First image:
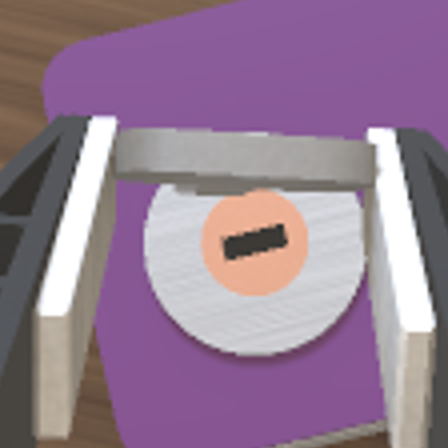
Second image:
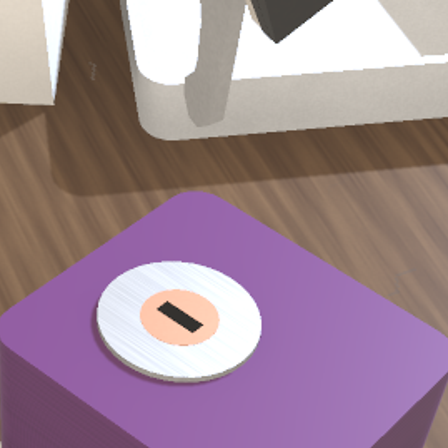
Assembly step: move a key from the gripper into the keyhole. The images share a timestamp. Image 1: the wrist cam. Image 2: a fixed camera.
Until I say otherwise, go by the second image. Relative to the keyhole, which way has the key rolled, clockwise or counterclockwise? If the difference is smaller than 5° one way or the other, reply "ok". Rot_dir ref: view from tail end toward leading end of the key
Clockwise
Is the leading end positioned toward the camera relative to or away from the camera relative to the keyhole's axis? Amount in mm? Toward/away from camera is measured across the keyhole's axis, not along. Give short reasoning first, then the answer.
Leading end at (199, 119), keyhole at (179, 317)
Gap along the axis ≈ 36.4 mm
Pushed straight in, it lands at (178, 299)
Its miss has a component of 17.5 px away from the camera
Scale that way ≈ 4.02 px/mm
Offset = 17.5 / 4.02 = 4.4 mm
=> Away, 4.4 mm
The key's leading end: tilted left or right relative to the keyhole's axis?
Left
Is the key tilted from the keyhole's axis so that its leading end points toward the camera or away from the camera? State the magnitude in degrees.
Away, 11°
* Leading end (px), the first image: (202, 183)
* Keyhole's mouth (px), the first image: (254, 242)
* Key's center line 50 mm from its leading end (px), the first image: (255, 155)
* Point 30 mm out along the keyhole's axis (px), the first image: (240, 213)
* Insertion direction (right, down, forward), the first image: [0.09, 0.18, 0.98]
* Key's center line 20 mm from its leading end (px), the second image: (218, 13)
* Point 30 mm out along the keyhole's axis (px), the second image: (197, 172)
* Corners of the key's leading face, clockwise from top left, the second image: (189, 116), (202, 111), (210, 122), (197, 127)
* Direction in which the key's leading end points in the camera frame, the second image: [-0.14, 0.45, 0.88]
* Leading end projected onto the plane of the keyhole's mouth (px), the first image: (225, 223)
